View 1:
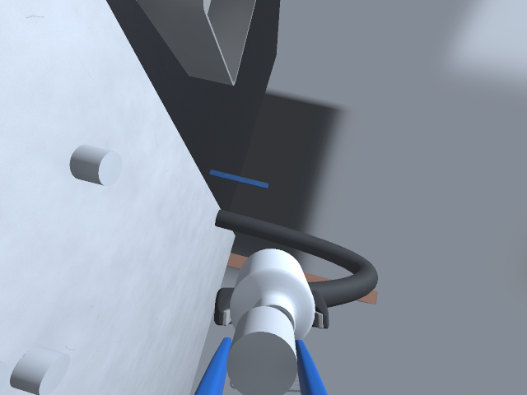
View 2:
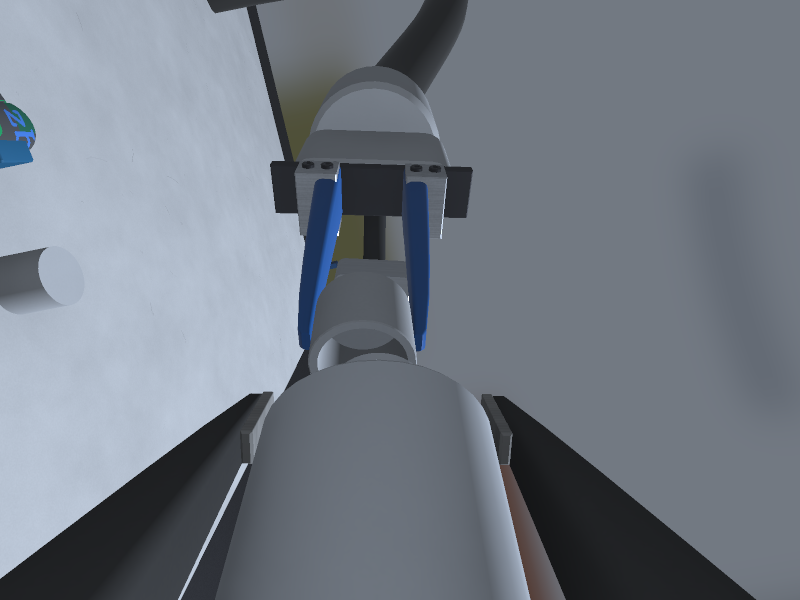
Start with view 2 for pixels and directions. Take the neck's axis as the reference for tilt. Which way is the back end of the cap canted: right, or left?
It's canted left.
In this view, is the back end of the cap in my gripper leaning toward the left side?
Yes
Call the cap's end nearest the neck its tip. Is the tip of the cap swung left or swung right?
It's swung right.
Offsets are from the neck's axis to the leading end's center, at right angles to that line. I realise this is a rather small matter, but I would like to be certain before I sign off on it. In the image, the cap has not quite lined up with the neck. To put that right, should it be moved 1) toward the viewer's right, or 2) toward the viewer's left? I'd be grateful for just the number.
1
